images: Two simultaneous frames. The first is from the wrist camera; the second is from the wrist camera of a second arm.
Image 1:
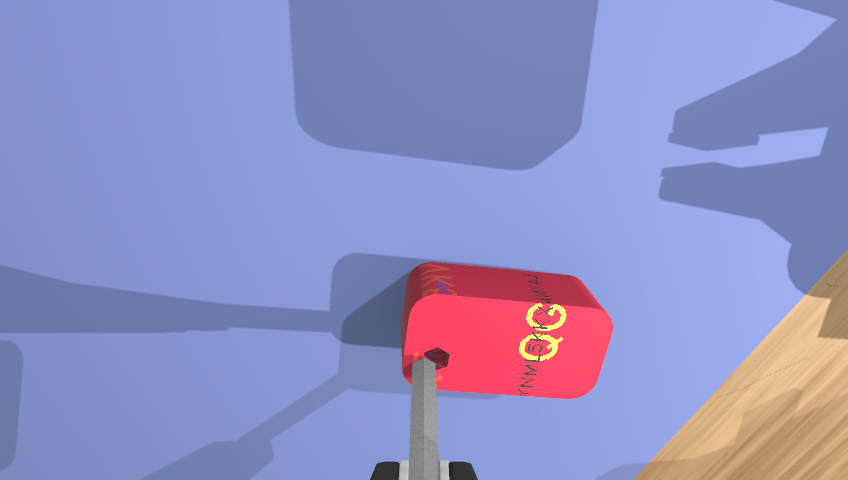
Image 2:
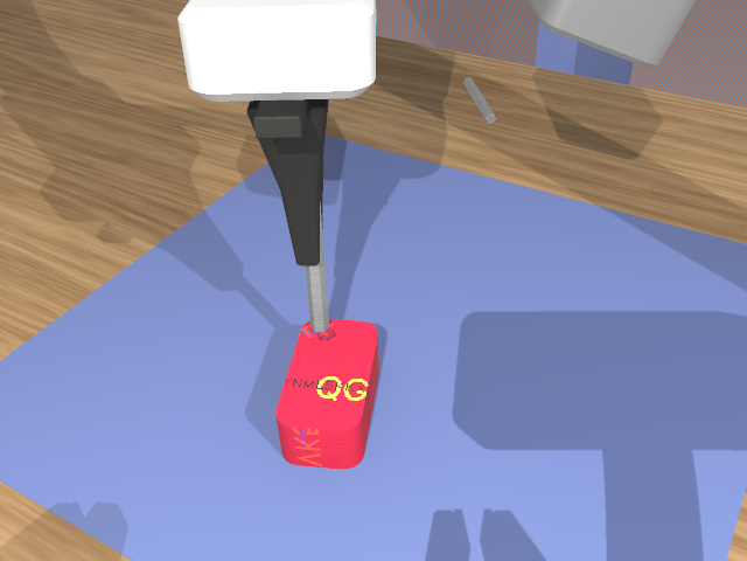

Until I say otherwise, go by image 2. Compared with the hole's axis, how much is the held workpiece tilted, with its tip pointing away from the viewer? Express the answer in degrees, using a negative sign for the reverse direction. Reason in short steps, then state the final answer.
Tip at (320, 328)
20 mm back along its center line: (316, 284)
If it were straight, that would be at (316, 286)
The difference has a component of 2.1 px away from the viewer
At about 1.72 px/mm, that's 2.1 / 1.72 = 1.2 mm
Its back end leans asin(1.2 / 20) = 3° that way, so its tip points toward the viewer
Final answer: -3
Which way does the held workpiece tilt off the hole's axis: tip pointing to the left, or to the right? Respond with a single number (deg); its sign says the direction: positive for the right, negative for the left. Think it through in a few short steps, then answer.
Tip at (320, 328)
20 mm back along its center line: (316, 284)
If it were straight, that would be at (316, 286)
The difference has a component of 0.7 px to the right
At about 2.79 px/mm, that's 0.7 / 2.79 = 0.3 mm
Its back end leans asin(0.3 / 20) = 1° that way, so its tip points to the left
Final answer: -1
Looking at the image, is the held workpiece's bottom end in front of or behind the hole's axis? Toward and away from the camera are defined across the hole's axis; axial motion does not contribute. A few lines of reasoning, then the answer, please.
Image 2: tip at (320, 328), hole at (325, 334)
Image 1: tip at (424, 367), hole at (436, 359)
Let g be the gap along the axis, d the offset away from image 2's camera, and s the offset to the right in image 2
s ≈ -1.9 mm
In image 2 it looks 2.5 mm out along the axis: 0.75 g + 0.66 d = 2.5
In image 1 it looks -3.5 mm across the axis (right is positive): -1.0 d + 0.01 s = -3.5
Solving: g = 0.3 mm, d = 3.5 mm
Final answer: Behind
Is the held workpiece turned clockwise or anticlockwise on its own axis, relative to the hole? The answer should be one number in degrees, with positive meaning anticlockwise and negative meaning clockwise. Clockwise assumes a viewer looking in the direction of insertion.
8
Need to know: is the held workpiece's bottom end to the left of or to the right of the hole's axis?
Left
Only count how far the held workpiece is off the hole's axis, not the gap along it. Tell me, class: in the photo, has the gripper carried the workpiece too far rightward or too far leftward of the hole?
It has carried it too far leftward.
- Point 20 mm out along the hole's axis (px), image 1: (443, 411)
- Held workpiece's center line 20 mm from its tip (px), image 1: (424, 420)
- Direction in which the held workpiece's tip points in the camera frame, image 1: [0.00, -0.37, 0.93]
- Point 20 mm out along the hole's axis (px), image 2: (322, 292)
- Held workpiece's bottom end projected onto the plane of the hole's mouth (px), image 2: (320, 328)
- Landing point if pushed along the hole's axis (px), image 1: (423, 367)
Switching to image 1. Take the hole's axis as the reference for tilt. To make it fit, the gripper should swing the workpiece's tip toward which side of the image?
Left
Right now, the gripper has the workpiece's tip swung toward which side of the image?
Right
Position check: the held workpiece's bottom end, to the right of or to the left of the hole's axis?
Left
